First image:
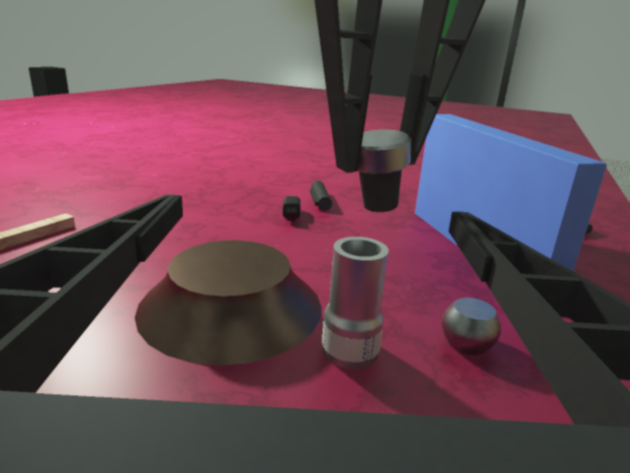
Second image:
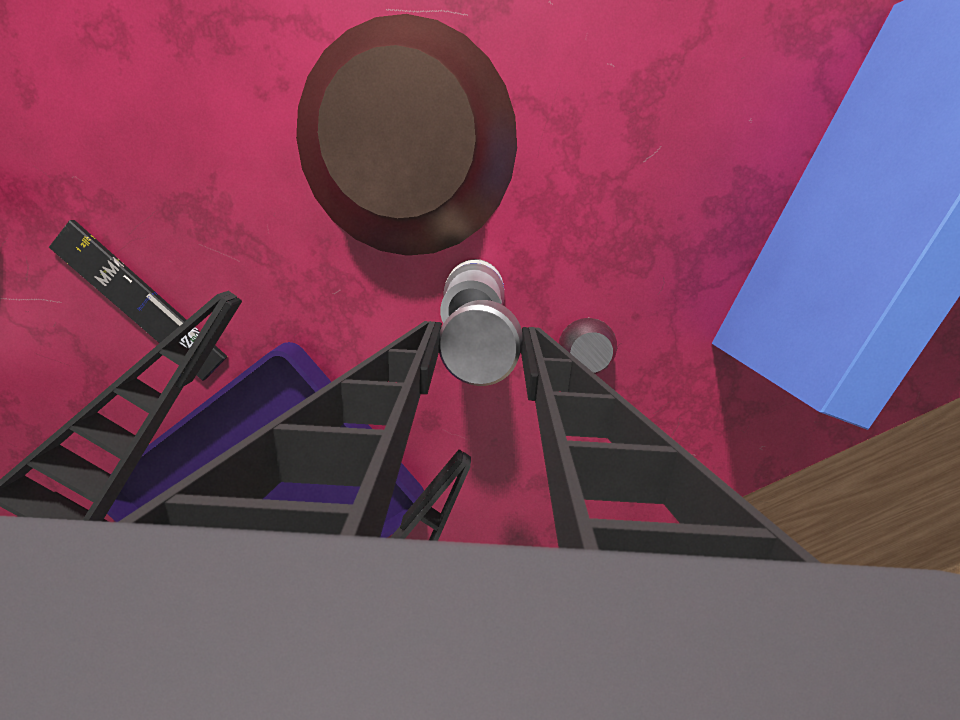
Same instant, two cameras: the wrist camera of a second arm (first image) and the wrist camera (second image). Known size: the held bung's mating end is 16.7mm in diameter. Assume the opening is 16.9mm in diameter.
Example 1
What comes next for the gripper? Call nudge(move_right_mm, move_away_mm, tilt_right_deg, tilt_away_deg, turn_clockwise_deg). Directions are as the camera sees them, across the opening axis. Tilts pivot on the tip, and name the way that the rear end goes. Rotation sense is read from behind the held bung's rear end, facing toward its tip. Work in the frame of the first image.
nudge(-6.1, -5.1, 7, 6, 0)
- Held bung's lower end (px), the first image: (380, 204)
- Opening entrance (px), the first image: (361, 247)
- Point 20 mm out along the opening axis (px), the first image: (365, 202)
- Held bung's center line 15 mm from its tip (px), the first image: (380, 170)
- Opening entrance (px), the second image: (471, 311)
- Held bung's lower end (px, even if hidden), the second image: (493, 325)
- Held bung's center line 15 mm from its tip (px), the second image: (485, 336)
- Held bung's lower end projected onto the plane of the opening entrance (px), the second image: (493, 313)
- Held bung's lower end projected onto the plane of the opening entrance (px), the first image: (376, 244)
